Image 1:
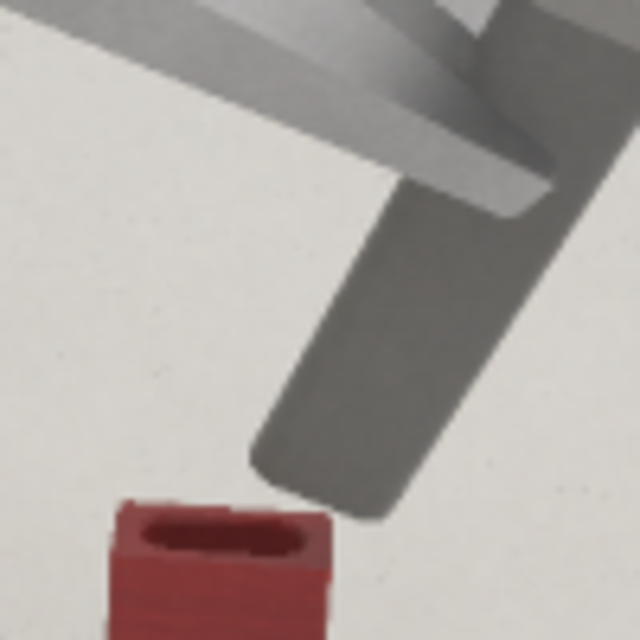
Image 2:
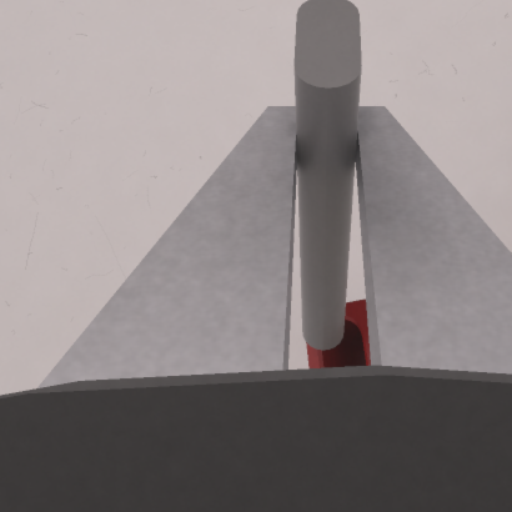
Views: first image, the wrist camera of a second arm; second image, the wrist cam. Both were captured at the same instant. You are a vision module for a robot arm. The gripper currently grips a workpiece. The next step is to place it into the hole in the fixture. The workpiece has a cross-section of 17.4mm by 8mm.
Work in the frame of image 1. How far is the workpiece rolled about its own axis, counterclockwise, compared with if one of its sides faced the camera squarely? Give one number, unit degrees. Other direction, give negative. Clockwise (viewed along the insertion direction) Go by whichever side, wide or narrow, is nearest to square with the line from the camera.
13
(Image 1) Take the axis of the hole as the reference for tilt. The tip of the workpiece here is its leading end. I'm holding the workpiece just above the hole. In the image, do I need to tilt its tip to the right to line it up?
Yes
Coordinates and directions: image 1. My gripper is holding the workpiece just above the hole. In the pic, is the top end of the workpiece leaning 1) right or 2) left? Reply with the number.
1
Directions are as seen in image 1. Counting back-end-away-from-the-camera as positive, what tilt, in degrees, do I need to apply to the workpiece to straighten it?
24 degrees
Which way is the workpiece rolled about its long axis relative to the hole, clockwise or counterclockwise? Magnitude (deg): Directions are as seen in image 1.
Clockwise, 4°
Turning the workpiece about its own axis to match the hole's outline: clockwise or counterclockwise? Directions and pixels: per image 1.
Counterclockwise
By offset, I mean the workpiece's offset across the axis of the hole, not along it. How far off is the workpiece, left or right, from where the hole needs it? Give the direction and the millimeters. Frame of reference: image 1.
10.4 mm right
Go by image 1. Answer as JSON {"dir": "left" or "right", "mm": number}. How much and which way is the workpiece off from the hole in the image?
{"dir": "right", "mm": 10.4}
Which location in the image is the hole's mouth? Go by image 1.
(223, 533)
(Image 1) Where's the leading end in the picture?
(321, 478)
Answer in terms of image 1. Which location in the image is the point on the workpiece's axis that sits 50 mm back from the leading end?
(516, 152)
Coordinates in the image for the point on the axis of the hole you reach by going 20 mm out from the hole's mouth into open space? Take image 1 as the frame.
(233, 365)
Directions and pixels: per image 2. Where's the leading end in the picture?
(323, 308)
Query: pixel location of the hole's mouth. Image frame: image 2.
(343, 365)
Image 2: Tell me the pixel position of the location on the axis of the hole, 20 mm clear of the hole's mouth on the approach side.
(304, 359)
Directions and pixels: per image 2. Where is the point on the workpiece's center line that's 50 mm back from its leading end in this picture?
(326, 138)
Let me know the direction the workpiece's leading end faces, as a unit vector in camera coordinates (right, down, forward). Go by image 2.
[0.01, 0.66, 0.75]
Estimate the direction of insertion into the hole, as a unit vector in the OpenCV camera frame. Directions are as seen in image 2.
[0.38, 0.32, 0.87]
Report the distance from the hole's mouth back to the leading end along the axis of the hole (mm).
7.4 mm
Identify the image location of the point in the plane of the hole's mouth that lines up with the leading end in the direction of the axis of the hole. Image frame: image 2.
(336, 313)
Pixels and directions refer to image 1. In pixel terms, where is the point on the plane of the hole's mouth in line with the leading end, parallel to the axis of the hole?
(316, 539)
